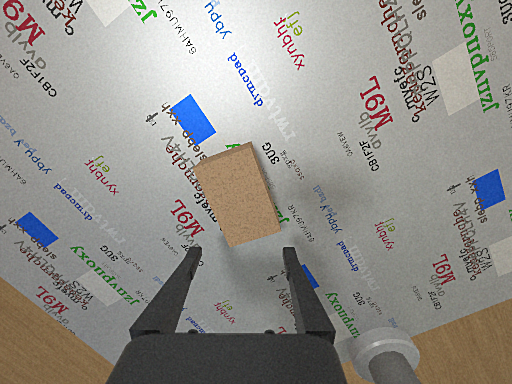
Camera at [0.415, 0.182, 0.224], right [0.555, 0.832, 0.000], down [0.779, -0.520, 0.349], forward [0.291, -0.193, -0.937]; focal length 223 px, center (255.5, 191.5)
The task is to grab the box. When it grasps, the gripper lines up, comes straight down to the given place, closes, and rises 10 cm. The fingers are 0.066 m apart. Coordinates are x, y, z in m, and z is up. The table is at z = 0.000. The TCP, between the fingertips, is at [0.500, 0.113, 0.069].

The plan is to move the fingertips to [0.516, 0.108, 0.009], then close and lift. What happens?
A finger catches its edge, and pushes it aside.

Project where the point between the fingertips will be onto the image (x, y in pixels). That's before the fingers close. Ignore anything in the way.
[250, 230]

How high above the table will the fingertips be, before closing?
0.009 m

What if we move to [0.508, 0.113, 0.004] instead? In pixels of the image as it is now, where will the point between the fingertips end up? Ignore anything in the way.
[250, 220]

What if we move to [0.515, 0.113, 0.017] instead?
[252, 231]

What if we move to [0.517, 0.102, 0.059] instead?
[244, 262]

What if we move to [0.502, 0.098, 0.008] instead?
[235, 224]
